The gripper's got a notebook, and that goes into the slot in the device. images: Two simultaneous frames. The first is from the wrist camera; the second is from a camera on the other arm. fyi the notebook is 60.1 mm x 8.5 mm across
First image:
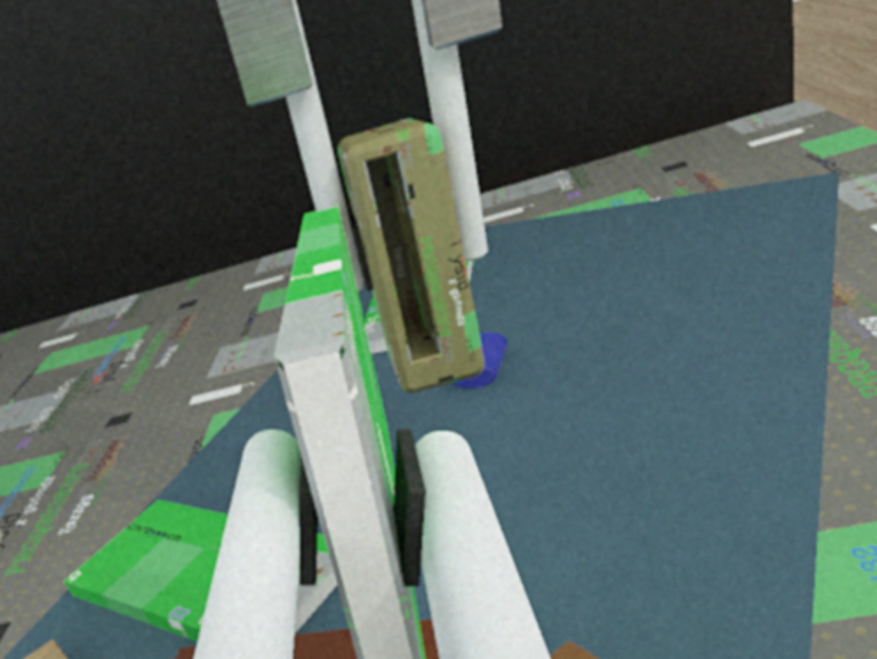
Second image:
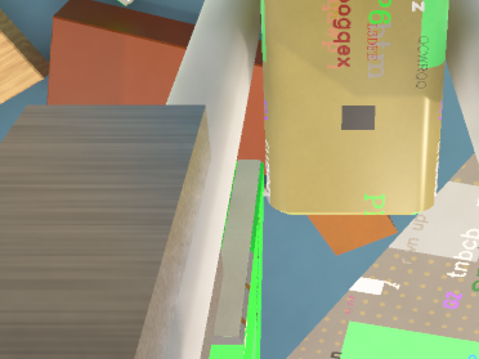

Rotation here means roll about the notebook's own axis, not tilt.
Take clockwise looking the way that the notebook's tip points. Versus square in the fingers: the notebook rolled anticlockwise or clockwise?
Anticlockwise
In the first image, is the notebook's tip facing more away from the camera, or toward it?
Away
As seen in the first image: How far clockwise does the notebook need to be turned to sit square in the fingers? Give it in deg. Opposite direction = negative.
14
